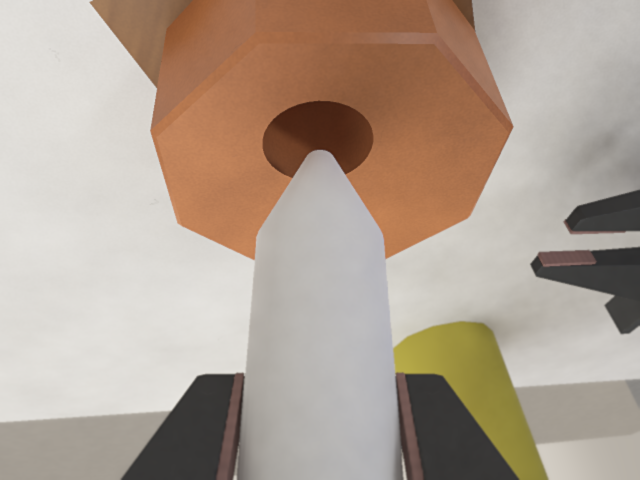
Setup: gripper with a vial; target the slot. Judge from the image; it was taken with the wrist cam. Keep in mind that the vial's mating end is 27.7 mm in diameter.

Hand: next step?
Swing the vial's tail end 4.1 degrees right, pivoting on its tip. Shift the vial 3.7 mm farther from the camera. Then push it straight in.
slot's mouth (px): (318, 144)
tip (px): (320, 159)
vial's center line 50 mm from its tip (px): (320, 354)
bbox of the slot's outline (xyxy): [262, 100, 373, 181]
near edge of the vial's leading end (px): (319, 150)
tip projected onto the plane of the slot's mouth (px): (317, 134)
